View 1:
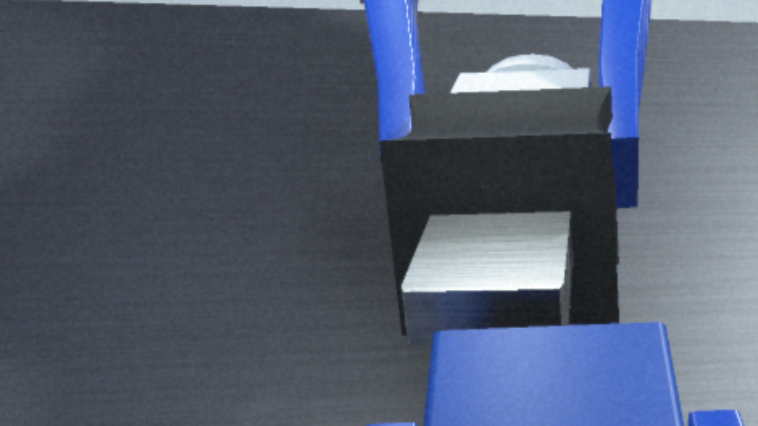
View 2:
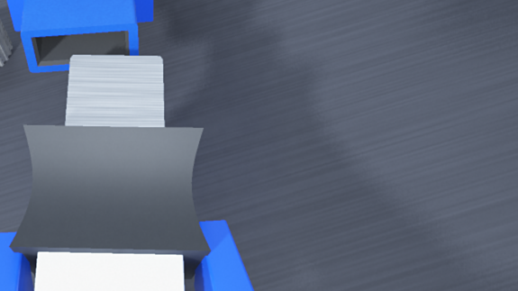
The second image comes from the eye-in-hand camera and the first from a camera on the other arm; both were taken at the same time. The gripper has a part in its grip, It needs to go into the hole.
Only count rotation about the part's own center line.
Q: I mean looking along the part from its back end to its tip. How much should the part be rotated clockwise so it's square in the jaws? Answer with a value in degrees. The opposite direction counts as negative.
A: 1
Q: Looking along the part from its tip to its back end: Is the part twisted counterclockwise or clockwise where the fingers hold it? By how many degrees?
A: clockwise, 1 degree
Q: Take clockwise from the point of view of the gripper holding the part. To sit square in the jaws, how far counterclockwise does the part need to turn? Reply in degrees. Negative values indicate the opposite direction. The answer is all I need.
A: -1
